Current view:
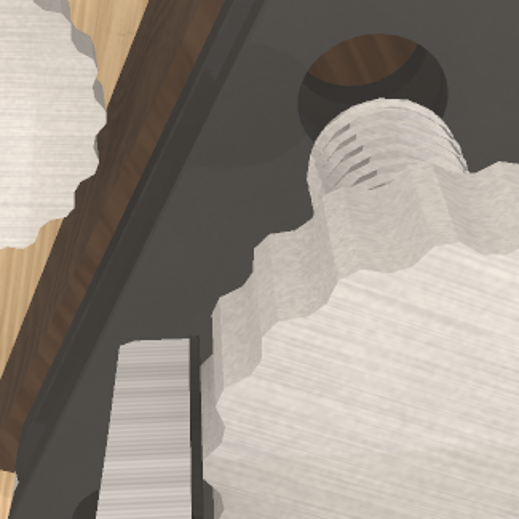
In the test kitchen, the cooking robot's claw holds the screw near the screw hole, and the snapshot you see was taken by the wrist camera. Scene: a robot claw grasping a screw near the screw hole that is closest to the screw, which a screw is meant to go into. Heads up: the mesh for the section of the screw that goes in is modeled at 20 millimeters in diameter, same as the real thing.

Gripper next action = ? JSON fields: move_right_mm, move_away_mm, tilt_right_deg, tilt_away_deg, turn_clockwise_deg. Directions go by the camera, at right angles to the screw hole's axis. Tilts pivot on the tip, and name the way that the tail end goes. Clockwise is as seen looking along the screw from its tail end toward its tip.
{"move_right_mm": 0.7, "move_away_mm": -1.2, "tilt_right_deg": -1, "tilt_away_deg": 4, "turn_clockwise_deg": 0}
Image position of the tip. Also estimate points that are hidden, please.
(382, 163)
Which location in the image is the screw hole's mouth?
(373, 100)
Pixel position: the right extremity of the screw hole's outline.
(446, 82)
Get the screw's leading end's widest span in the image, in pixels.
141
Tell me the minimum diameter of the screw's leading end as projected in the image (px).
120
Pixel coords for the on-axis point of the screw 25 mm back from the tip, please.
(414, 275)
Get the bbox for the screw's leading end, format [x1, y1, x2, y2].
[312, 100, 452, 222]
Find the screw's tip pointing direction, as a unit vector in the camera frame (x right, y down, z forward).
[-0.08, -0.48, 0.87]
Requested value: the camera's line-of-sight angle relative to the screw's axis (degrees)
31
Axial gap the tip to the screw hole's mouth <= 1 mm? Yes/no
no
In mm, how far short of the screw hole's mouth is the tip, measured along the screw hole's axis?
13.1 mm
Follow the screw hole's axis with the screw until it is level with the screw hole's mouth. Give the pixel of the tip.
(369, 109)
